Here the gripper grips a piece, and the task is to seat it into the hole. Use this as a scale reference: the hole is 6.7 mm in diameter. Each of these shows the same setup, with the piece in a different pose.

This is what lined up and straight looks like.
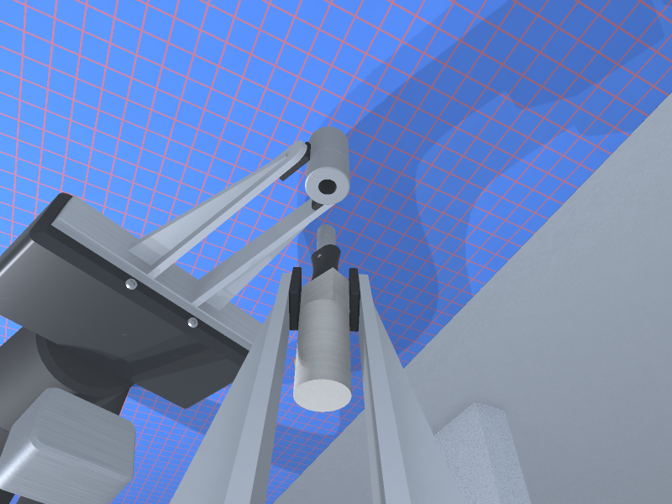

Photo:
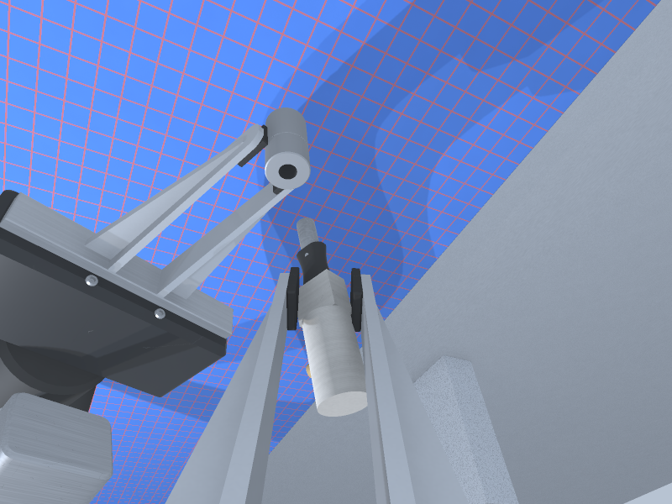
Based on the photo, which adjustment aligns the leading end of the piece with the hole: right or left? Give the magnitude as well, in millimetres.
Left, 5 mm
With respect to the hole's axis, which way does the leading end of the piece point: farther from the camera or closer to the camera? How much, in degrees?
Closer, 4°
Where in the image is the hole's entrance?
(287, 171)
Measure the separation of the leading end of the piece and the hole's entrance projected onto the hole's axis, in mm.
29 mm

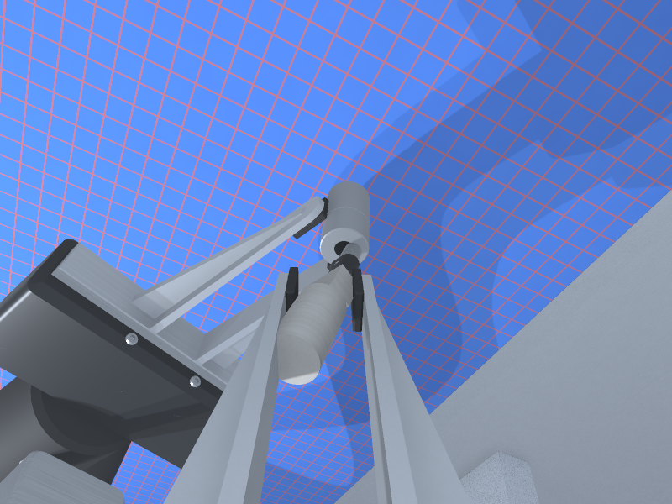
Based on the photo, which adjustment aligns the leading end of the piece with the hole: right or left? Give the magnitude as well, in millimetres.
Left, 3 mm
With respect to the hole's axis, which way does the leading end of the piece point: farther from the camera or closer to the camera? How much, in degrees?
Farther, 12°
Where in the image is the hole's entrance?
(344, 249)
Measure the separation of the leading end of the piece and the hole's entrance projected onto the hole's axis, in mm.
1 mm

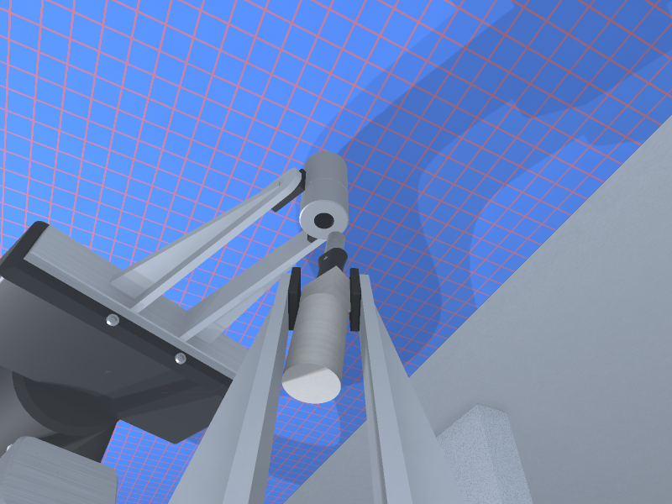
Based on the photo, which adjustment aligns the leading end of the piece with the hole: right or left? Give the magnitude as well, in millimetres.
Left, 4 mm
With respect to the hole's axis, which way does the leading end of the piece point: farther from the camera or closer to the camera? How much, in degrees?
Farther, 7°
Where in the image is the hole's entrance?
(324, 220)
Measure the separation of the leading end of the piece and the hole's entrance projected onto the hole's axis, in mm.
5 mm

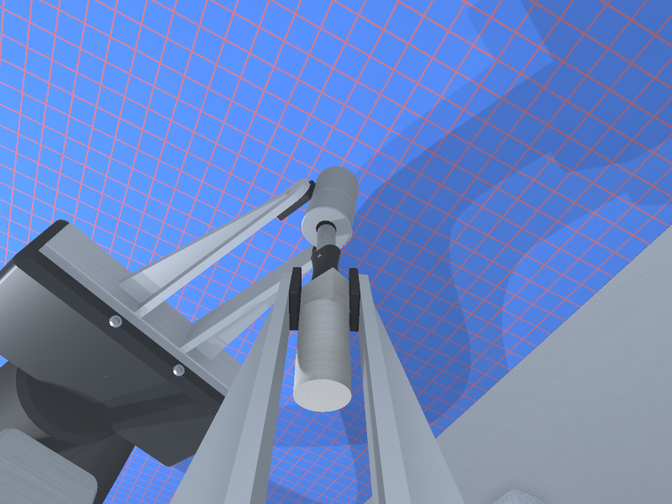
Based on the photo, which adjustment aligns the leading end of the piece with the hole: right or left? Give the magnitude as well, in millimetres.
0 mm
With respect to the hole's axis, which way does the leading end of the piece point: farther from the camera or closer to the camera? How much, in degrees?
Closer, 5°
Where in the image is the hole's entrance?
(326, 229)
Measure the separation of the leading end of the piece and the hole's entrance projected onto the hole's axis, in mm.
1 mm

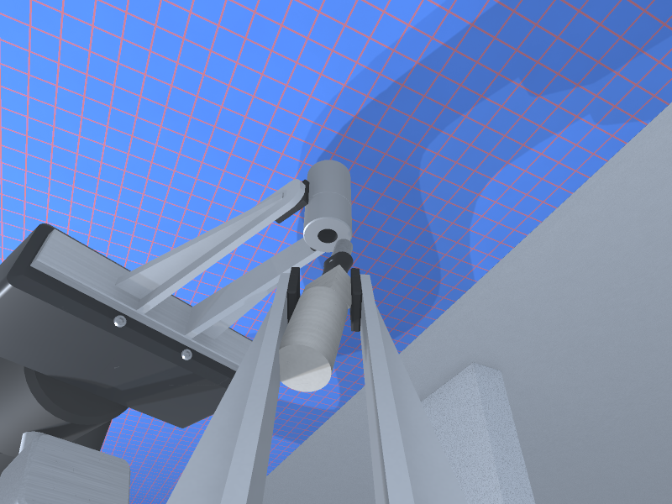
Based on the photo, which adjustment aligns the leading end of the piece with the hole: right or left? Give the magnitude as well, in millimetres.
Left, 6 mm
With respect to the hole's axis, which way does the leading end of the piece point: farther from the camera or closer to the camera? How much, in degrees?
Farther, 19°
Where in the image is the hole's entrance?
(327, 236)
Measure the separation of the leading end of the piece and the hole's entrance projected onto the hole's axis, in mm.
4 mm

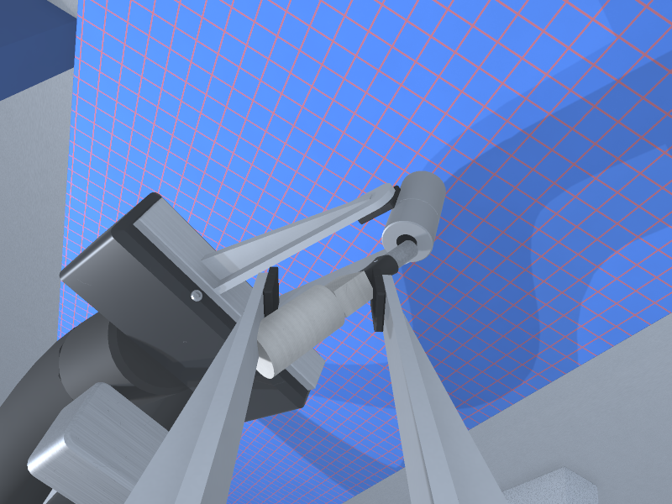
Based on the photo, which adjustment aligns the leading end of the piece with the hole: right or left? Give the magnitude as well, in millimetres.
Left, 2 mm
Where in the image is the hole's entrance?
(406, 242)
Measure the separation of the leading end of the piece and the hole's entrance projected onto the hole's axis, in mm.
2 mm
